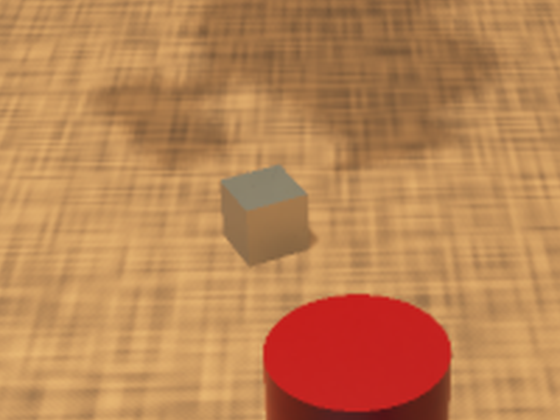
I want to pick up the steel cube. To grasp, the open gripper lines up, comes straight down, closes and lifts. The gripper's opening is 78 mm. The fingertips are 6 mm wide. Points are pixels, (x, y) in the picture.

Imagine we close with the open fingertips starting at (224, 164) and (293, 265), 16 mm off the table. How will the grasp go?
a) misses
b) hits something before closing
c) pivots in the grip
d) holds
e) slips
d
